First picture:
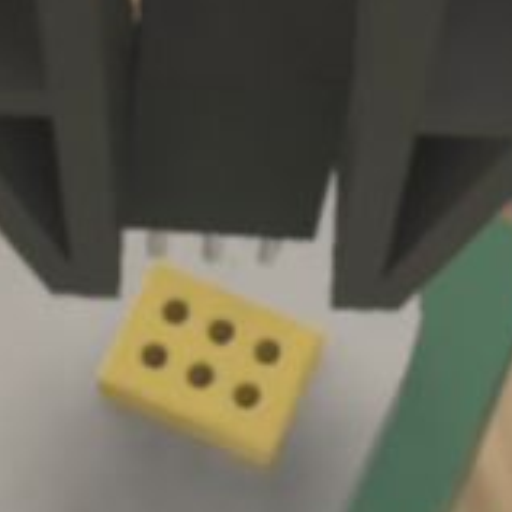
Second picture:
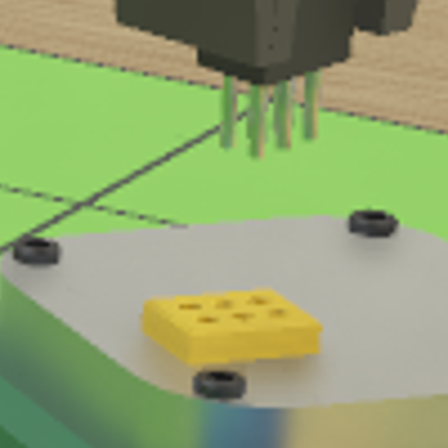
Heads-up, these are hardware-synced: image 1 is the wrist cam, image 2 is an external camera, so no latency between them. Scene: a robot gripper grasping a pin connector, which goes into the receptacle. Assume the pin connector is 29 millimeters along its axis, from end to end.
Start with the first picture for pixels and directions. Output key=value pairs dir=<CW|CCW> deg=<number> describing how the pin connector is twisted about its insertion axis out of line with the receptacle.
dir=CCW deg=22
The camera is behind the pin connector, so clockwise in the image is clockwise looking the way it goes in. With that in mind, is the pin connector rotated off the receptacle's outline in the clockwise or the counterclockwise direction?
It's rotated off in the counterclockwise direction.
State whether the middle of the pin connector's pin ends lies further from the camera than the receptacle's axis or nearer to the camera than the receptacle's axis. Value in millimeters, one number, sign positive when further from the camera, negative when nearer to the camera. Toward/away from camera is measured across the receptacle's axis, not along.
2
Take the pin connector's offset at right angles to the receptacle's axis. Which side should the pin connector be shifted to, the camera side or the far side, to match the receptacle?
The camera side, 2 mm.
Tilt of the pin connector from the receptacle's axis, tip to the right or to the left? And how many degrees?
left, 3 degrees
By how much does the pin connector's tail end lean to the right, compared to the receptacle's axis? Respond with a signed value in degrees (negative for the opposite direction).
3
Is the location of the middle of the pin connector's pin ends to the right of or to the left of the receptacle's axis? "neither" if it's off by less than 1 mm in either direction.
neither
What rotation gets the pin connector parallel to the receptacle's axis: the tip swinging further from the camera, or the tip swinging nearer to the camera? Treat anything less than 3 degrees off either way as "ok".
ok
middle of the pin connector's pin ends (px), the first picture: [213, 226]
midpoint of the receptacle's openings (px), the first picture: [211, 353]
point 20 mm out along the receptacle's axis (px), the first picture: [215, 242]
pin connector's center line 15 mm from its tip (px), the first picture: [230, 121]
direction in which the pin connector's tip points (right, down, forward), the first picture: [-0.06, 0.15, 0.99]
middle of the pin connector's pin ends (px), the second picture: [268, 143]
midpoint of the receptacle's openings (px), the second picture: [232, 309]
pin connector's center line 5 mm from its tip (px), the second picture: [271, 91]
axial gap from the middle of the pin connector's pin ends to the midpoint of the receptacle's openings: 17 mm
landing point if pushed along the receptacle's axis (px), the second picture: [252, 315]
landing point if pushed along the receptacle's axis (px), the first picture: [210, 321]
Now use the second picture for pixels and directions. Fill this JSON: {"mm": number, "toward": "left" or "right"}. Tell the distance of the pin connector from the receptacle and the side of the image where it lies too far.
{"mm": 2, "toward": "right"}
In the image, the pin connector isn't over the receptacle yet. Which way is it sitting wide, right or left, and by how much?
Right, 2 mm
